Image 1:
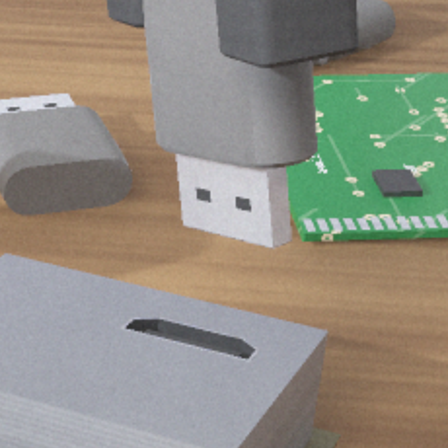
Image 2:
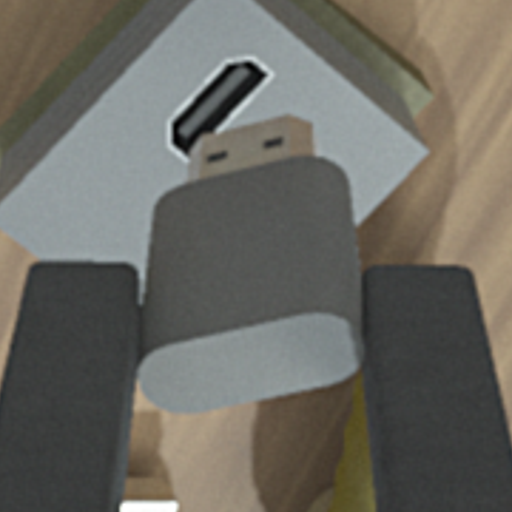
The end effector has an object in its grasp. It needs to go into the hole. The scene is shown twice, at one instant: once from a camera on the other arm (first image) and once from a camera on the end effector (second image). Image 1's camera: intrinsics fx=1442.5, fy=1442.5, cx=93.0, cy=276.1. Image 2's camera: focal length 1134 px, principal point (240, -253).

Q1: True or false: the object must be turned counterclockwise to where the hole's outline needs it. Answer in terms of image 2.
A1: True

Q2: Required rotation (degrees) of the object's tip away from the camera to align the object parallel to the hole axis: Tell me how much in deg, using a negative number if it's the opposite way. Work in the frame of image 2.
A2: +9.7

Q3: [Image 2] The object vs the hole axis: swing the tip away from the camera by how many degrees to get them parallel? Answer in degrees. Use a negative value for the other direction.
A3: +9.7

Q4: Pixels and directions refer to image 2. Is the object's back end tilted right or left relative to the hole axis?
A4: left

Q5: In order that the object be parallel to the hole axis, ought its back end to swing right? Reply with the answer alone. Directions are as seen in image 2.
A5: yes

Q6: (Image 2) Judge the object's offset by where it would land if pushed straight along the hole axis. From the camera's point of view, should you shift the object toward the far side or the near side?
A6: The far side
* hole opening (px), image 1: (192, 336)
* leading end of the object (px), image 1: (242, 232)
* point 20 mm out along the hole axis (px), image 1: (214, 164)
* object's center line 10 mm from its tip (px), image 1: (234, 141)
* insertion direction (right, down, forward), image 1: [-0.09, 0.93, 0.36]
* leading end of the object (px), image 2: (251, 139)
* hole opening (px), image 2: (214, 104)
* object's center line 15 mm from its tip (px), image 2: (250, 244)
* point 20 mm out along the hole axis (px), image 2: (226, 197)
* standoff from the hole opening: 13.4 mm
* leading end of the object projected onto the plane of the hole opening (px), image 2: (240, 82)
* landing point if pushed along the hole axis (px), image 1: (226, 346)
